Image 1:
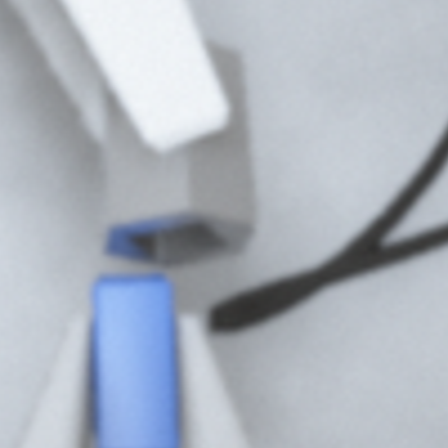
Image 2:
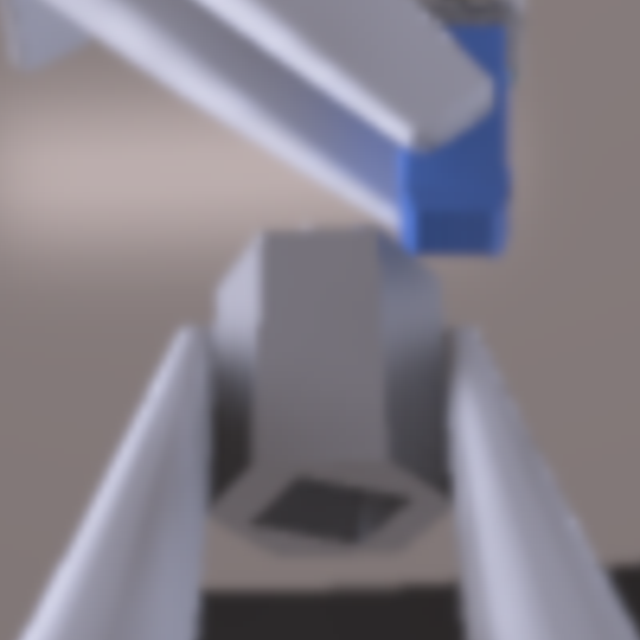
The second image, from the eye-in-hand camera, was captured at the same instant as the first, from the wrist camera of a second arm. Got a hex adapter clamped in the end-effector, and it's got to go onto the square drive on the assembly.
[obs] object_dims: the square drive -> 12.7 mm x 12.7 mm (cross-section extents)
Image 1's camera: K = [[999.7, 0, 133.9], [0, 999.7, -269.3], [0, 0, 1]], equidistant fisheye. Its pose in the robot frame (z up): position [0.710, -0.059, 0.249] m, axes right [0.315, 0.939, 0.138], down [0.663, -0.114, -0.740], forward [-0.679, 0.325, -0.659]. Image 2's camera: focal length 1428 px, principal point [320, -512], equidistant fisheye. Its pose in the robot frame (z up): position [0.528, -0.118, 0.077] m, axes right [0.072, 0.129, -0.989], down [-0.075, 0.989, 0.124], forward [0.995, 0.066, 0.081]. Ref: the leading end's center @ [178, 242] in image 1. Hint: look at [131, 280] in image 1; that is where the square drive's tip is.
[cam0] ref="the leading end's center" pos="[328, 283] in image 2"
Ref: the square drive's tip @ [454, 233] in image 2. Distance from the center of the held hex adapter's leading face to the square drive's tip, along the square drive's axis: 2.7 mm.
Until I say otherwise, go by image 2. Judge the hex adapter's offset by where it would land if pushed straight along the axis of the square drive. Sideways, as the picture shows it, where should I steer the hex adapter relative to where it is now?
Further right
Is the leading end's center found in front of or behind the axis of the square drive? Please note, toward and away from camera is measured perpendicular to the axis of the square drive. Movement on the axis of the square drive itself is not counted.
behind
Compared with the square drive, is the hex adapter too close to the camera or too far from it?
Too far
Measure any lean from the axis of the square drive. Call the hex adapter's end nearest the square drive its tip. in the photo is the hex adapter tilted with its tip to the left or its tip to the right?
left
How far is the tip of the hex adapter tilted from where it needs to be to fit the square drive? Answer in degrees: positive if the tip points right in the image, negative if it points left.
-4°
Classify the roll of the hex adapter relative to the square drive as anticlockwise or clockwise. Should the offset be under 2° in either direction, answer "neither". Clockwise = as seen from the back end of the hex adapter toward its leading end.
clockwise
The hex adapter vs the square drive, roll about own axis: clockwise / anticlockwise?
clockwise
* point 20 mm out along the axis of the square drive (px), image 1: [128, 172]
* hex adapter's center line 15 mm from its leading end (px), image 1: [174, 157]
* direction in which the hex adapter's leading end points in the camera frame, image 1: [0.02, 0.64, -0.76]
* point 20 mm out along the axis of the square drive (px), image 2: [451, 372]
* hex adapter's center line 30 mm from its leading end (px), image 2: [329, 499]
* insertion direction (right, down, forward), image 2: [0.08, -0.36, 0.93]
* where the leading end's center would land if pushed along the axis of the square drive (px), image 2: [330, 266]
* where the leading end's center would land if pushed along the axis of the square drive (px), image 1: [179, 258]
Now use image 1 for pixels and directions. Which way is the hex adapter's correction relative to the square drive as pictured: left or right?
Left
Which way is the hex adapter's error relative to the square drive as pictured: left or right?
Right
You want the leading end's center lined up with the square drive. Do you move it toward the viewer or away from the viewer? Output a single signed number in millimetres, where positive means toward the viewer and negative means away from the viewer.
-14.0
